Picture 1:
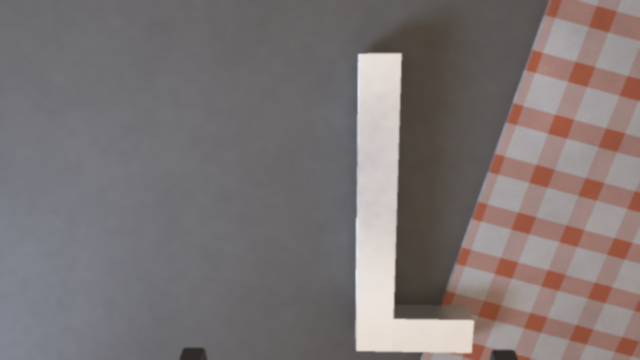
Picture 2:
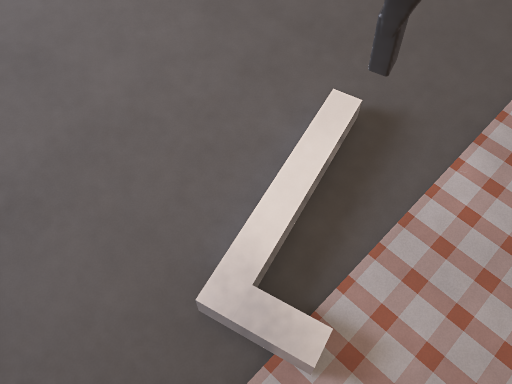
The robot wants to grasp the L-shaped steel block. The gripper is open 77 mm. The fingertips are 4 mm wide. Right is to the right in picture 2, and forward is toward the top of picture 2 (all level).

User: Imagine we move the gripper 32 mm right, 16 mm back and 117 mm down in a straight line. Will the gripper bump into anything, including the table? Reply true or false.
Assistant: true
